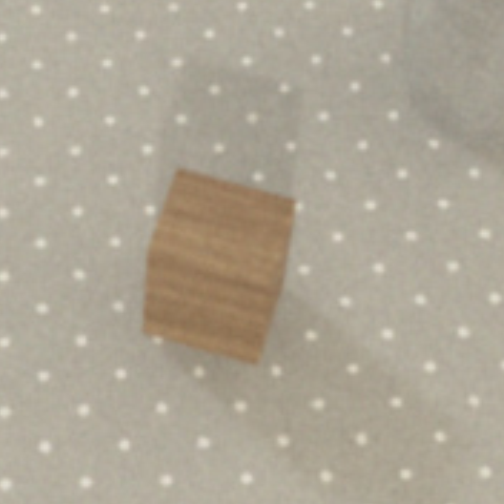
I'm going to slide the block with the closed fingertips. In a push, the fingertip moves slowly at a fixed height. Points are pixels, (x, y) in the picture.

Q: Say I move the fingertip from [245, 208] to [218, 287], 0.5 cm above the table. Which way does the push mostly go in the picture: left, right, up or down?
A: down

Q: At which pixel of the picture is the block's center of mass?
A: [218, 267]

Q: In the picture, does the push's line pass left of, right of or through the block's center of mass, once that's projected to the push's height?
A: Through it

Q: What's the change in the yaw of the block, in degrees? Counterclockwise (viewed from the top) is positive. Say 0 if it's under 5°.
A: 0
